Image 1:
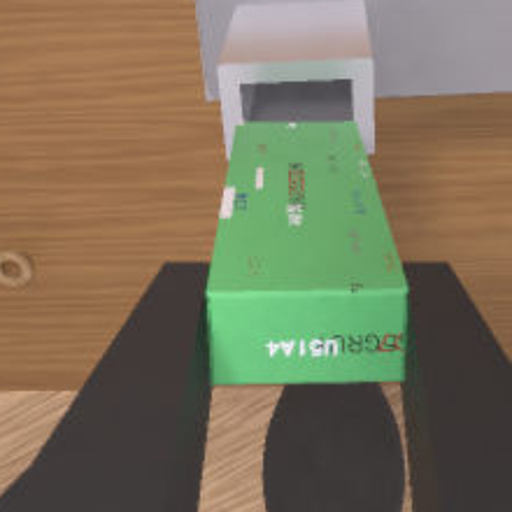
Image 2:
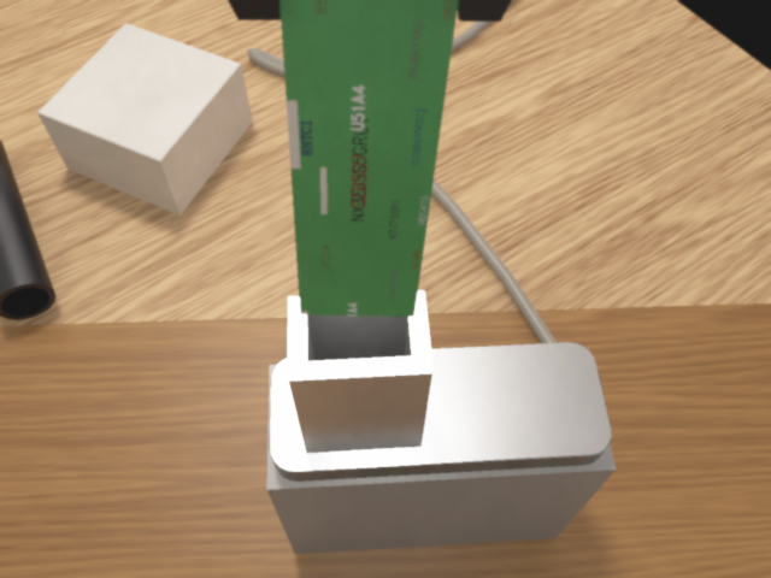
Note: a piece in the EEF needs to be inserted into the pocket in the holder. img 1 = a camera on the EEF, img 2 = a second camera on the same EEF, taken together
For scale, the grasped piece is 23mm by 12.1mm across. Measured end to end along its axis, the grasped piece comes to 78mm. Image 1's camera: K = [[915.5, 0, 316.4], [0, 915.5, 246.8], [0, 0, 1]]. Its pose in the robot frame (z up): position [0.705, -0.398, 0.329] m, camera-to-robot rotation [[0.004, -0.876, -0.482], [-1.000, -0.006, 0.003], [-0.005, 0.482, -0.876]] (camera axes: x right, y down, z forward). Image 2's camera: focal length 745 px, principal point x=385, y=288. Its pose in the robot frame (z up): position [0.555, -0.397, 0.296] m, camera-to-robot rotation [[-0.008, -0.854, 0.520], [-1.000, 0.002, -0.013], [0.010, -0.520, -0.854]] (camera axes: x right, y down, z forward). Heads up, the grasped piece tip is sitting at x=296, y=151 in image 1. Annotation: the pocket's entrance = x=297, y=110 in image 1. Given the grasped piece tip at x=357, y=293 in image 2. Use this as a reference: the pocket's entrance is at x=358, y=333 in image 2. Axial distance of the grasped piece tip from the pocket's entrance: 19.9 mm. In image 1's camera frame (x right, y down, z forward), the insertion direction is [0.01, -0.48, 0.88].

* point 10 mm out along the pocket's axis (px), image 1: x=296, y=127
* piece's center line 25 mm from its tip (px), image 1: x=299, y=192
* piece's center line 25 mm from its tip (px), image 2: x=360, y=209
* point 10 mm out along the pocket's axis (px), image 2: x=357, y=312
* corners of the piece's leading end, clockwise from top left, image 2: x=305, y=271, x=409, y=274, x=411, y=316, x=302, y=314
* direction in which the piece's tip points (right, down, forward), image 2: [-0.05, 0.62, 0.79]
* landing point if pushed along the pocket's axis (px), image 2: x=359, y=338
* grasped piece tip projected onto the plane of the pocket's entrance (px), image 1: x=298, y=115

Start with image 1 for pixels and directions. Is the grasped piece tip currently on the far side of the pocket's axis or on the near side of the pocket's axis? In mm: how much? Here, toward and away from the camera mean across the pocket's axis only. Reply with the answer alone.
1.1 mm to the far side

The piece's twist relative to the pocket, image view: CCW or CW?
CW

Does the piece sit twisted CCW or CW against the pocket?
It sits twisted 3° CW.

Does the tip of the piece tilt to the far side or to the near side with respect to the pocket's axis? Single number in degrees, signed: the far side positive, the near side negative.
7

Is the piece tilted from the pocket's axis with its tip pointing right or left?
left

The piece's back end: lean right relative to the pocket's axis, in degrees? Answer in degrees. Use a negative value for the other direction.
2

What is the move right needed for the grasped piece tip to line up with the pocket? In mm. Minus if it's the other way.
-0.3

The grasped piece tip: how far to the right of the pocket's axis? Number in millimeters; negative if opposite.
0.3
